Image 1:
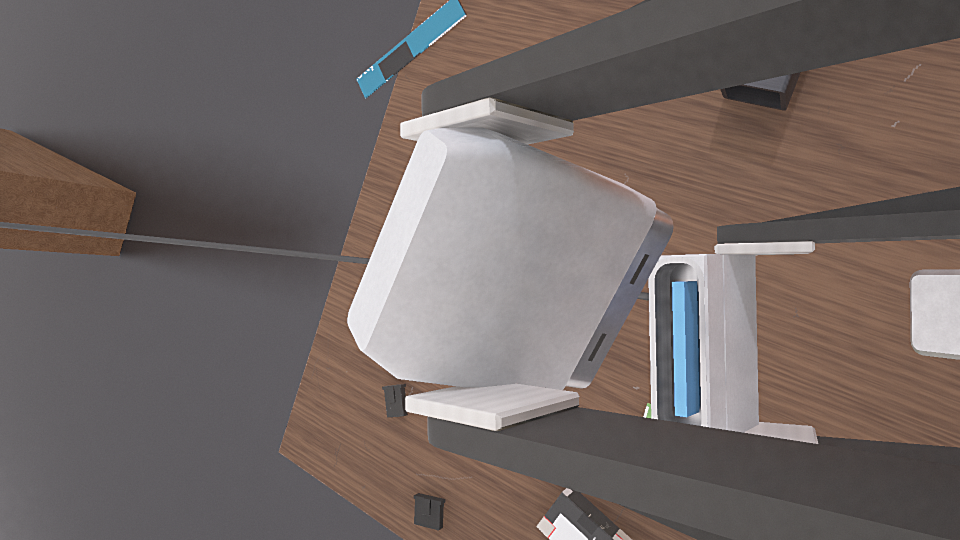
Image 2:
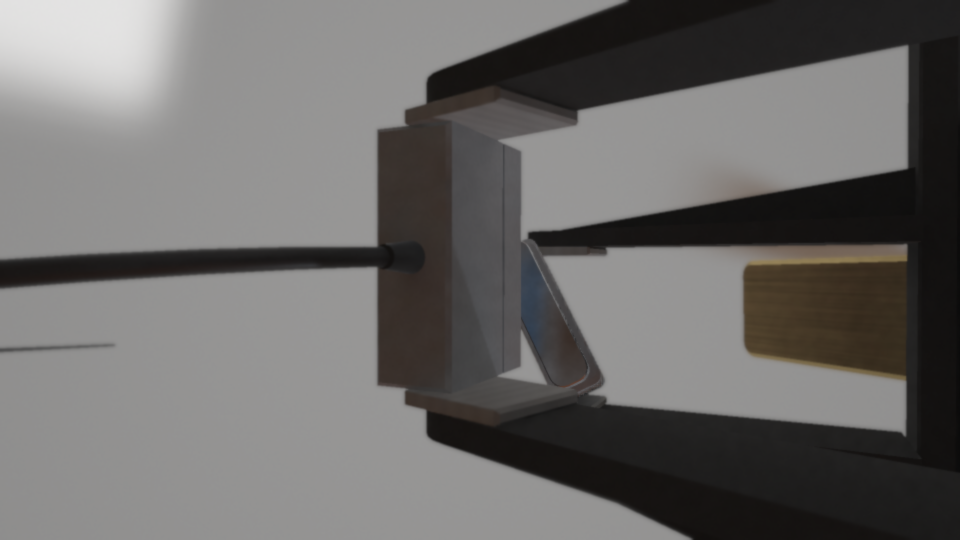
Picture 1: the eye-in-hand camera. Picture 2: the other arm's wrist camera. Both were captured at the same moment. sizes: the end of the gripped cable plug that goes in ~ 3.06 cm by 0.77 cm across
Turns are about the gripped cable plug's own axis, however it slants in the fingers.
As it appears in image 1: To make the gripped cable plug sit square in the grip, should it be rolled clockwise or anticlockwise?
anticlockwise

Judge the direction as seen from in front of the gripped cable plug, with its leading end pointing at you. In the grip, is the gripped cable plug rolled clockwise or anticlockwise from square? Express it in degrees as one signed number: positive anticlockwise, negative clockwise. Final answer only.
28

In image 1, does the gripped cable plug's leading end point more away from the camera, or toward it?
away
